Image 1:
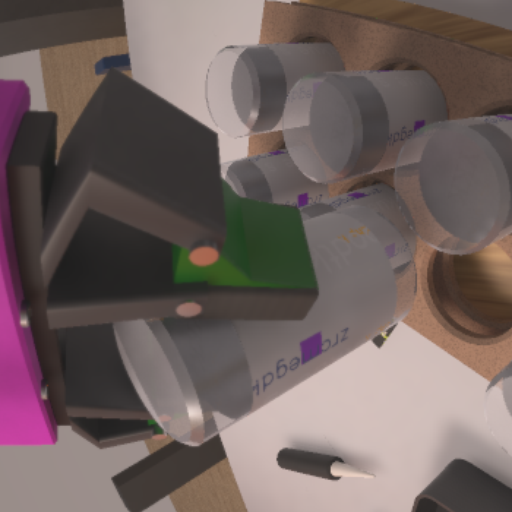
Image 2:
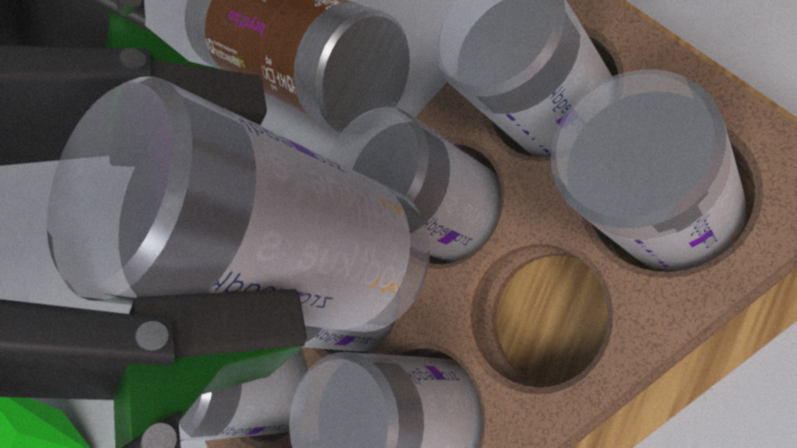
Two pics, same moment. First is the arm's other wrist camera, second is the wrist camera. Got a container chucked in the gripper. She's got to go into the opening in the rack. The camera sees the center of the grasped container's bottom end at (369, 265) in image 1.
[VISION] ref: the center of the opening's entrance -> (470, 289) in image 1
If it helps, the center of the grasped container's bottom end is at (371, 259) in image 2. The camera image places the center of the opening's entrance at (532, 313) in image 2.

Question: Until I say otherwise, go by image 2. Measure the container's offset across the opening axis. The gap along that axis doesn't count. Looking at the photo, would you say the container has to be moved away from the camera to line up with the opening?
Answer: No
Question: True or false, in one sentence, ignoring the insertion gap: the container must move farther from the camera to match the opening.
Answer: False, it must not move farther from the camera.
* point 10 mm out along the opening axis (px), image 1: (456, 298)
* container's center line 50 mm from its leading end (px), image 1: (234, 330)
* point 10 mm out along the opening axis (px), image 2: (520, 310)
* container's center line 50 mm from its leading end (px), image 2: (221, 215)
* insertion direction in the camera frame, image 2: [0.54, 0.22, 0.81]
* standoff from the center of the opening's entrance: 52.4 mm
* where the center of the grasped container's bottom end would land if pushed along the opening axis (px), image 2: (462, 285)
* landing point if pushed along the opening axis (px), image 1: (460, 224)
